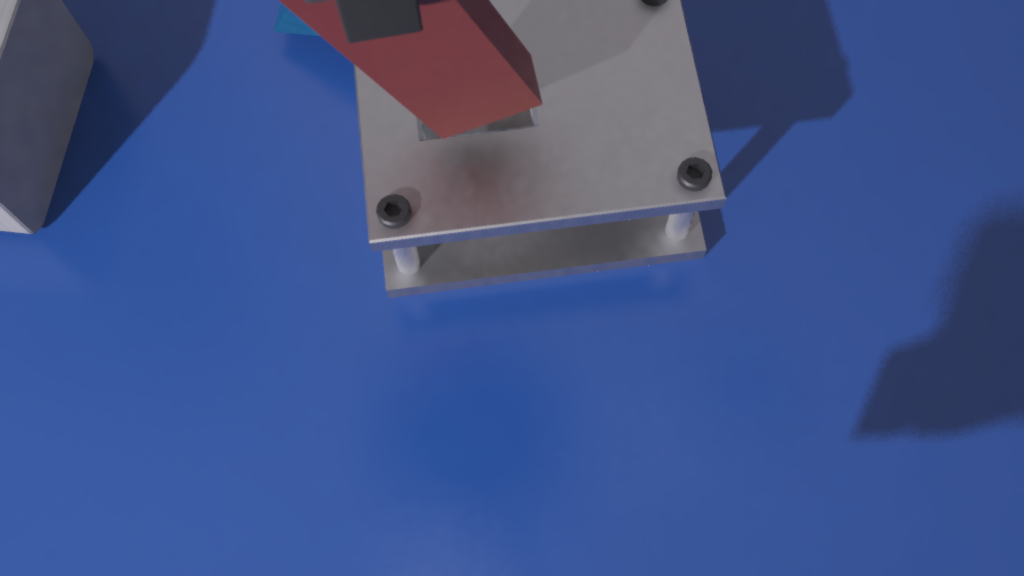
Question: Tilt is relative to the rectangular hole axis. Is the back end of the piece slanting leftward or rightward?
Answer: It slants leftward.
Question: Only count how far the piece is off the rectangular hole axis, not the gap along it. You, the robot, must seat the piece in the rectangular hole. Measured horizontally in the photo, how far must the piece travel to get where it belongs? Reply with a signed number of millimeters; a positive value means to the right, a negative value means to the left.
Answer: -3 mm
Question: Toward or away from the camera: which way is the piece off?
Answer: Toward the camera
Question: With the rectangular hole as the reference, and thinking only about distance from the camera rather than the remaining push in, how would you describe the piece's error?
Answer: Closer to the camera than the target
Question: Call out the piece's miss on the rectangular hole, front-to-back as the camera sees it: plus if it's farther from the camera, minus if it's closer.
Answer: -6 mm
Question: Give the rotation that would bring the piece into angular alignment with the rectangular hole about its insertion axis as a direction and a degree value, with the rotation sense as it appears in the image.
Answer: clockwise 3 deg
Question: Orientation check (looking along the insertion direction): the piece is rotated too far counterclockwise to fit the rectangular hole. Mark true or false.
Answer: True
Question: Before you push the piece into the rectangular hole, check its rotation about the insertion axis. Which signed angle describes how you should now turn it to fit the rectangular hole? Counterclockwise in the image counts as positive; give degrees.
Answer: -3°
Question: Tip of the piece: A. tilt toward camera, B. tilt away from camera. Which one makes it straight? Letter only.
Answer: A
